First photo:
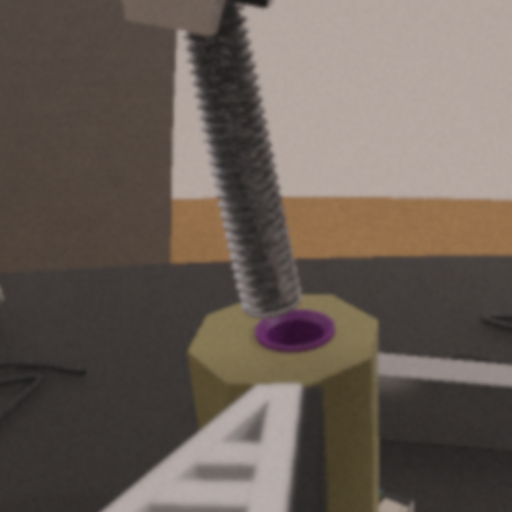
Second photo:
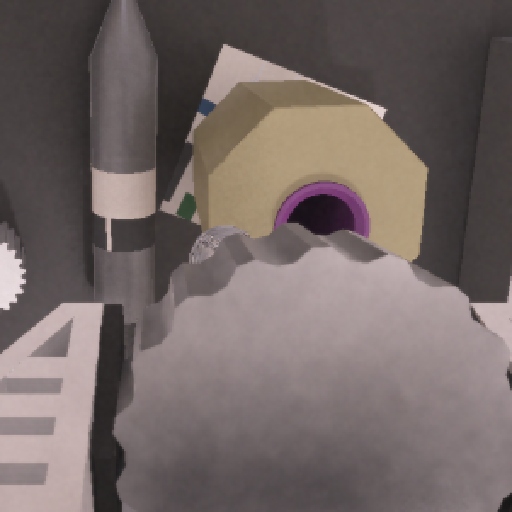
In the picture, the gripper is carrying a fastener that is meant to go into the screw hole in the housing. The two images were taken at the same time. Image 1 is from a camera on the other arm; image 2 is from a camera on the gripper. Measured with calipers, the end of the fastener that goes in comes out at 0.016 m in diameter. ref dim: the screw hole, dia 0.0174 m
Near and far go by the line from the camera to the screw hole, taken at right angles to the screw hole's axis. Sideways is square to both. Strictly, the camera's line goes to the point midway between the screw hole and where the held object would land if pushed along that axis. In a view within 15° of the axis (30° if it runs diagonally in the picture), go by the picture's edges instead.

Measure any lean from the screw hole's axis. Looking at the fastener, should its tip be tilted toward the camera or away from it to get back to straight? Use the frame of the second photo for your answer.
toward
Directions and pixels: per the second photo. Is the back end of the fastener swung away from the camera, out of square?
No
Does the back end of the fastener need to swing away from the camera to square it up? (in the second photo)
Yes
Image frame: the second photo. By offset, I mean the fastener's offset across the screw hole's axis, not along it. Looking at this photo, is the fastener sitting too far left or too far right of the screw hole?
It's sitting too far left.
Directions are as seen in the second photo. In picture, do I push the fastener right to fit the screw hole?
Yes
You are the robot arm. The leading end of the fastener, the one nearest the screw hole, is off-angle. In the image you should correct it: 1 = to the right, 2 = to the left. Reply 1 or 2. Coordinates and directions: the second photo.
1
